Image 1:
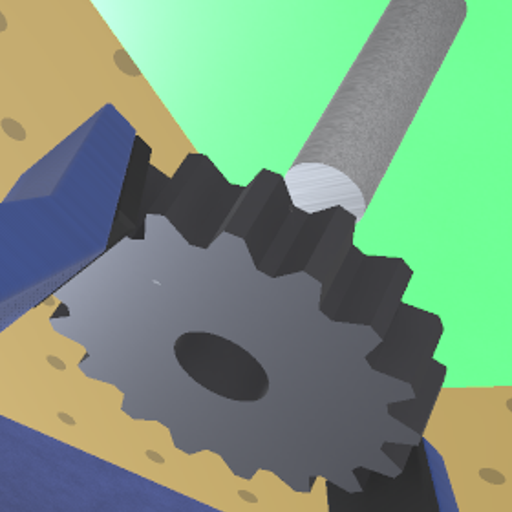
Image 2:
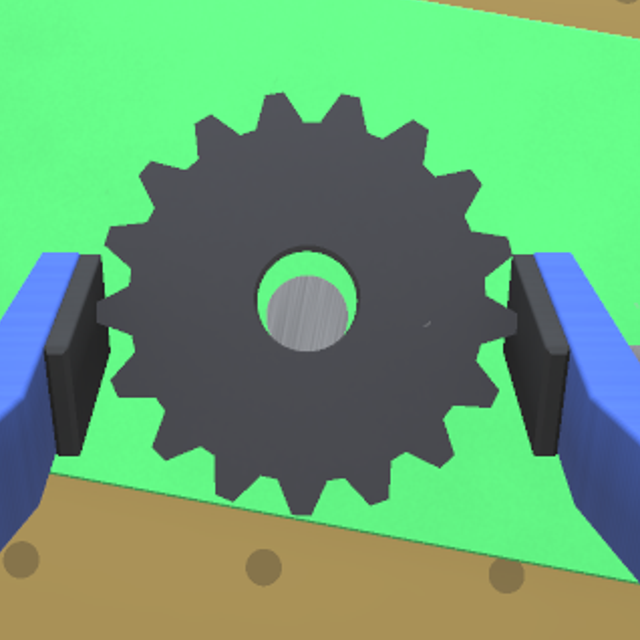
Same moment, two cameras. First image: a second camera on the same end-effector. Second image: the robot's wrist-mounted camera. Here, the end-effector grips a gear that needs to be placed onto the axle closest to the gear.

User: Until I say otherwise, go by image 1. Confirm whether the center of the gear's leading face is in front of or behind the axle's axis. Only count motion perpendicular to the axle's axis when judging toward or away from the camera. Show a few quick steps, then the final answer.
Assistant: Leading end at [255, 306], axle at [323, 196]
Gap along the axis ≈ 17.6 mm
Pushed straight on, it lands at [315, 199]
Its miss has a component of 6.8 px away from the viewer
Scale that way ≈ 5.55 px/mm
Offset = 6.8 / 5.55 = 1.2 mm
So: behind
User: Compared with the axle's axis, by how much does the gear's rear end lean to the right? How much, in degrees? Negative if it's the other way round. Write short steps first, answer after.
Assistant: Leading end at [255, 306]
10 mm back along its center line: [215, 376]
If it were straight, that would be at [215, 376]
The difference has a component of 0.0 px to the left
At about 9.7 px/mm, that's 0.0 / 9.7 = 0.0 mm
Its rear end leans asin(0.0 / 10) = 0° that way
So: 0
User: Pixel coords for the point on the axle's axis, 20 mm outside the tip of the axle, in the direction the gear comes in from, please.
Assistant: [254, 320]
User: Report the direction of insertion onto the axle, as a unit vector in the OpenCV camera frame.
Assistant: [0.41, -0.68, 0.60]
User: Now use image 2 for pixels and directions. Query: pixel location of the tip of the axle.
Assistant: [307, 316]
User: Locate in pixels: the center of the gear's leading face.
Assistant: [307, 301]
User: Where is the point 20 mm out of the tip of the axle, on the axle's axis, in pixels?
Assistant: [307, 313]
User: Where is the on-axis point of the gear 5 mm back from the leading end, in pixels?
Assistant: [307, 299]
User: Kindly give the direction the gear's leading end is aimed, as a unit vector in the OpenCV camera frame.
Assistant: [0.00, 0.11, 0.99]
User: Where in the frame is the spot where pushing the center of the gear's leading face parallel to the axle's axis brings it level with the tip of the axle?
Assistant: [306, 305]
